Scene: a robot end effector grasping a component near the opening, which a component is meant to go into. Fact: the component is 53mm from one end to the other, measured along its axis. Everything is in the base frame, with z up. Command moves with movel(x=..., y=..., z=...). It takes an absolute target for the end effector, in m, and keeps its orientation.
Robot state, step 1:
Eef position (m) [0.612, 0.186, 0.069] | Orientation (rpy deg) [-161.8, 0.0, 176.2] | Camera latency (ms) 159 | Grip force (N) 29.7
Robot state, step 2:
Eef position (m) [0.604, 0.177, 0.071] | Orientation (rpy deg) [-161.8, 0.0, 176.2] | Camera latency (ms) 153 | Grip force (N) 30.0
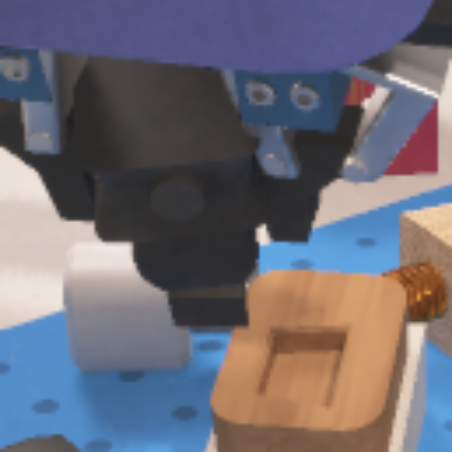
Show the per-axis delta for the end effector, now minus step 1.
[-0.008, -0.009, 0.002]

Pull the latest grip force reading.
30.0 N

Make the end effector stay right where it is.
movel(x=0.604, y=0.177, z=0.071)
